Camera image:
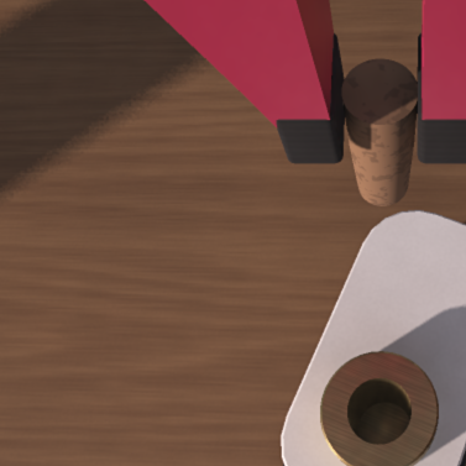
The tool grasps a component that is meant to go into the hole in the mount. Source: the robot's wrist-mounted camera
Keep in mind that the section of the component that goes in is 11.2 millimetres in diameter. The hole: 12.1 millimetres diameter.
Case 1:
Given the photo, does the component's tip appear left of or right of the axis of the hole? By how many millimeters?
Right, 0.6 mm
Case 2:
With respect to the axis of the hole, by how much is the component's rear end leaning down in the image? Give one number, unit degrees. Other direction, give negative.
-2
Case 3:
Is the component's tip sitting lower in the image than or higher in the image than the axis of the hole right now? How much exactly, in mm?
Higher, 40.2 mm
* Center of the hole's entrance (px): (379, 410)
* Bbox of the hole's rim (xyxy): [347, 377, 411, 444]
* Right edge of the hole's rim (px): (411, 410)
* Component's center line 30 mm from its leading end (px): (380, 103)
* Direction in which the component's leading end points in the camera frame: [-0.02, 0.43, 0.90]
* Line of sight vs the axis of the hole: 7 deg
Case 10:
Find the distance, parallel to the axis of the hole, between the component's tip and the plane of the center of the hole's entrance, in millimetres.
Unclear when looking along the axis: about 6 to 23 mm. A look from the side would help.
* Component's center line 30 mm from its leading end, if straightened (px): (377, 109)
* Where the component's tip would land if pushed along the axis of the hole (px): (385, 209)
